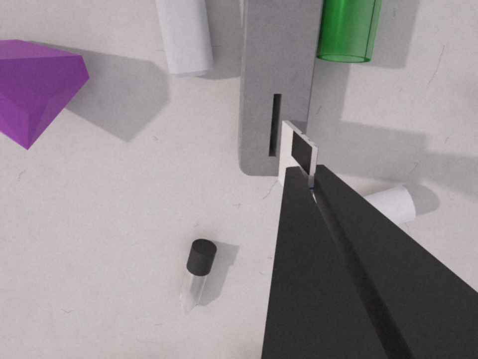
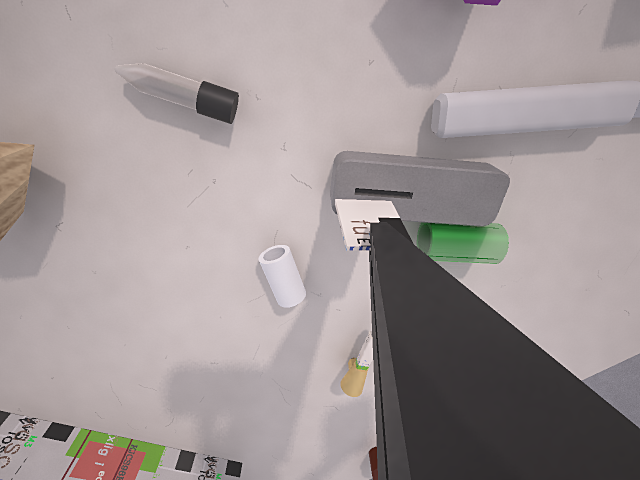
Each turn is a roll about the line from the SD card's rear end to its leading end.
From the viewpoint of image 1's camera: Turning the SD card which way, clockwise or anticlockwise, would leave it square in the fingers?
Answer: Anticlockwise

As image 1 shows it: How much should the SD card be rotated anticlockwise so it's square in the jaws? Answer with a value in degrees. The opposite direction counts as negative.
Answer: 6

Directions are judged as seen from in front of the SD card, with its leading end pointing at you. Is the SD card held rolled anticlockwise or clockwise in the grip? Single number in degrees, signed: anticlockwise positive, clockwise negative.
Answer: 6

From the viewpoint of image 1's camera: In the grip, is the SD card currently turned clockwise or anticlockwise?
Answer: Clockwise
